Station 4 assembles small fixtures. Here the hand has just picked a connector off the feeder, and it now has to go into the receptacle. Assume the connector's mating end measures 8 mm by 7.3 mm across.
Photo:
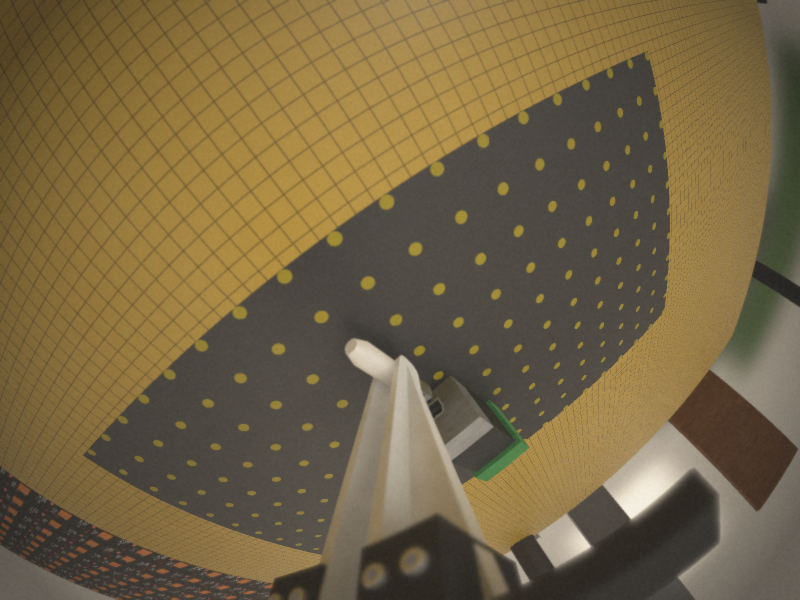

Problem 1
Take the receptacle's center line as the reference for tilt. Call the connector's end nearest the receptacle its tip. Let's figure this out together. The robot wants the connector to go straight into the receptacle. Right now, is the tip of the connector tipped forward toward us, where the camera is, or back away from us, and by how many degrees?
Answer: Forward toward us, 2 degrees.
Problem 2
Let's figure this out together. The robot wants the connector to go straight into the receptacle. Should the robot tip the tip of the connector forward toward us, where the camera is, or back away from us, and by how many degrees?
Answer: Back away from us, 2 degrees.
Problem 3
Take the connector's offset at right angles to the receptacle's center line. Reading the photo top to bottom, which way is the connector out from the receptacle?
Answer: Toward the top
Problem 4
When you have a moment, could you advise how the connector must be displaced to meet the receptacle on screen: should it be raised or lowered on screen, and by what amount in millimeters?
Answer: Lowered, 3.4 mm
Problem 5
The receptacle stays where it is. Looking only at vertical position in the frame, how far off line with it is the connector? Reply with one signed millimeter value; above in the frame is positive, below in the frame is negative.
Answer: +3.4 mm
